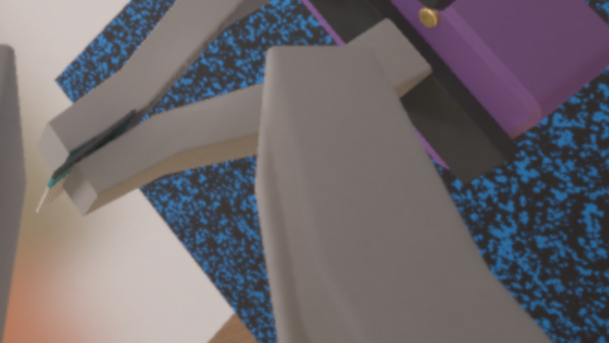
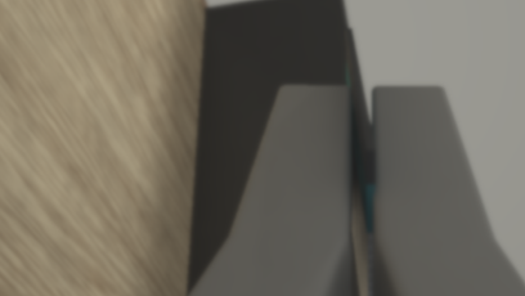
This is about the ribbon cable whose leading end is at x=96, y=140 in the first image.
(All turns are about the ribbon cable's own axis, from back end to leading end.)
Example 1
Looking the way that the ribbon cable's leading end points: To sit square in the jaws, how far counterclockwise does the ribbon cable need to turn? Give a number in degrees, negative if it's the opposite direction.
6.0
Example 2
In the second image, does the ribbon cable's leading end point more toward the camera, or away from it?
Toward
